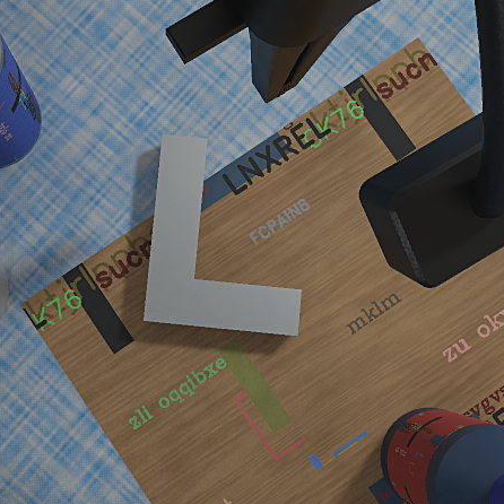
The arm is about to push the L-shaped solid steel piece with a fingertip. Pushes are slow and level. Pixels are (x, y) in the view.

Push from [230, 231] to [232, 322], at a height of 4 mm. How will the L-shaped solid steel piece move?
It slides, and turns clockwise by about 15° (seen from above).
